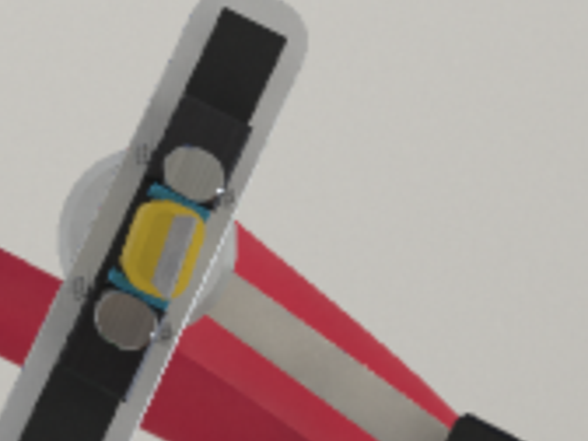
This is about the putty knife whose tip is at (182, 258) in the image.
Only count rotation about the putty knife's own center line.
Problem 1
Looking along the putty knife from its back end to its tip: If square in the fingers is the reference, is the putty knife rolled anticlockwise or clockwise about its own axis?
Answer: clockwise
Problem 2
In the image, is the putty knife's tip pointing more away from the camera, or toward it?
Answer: toward
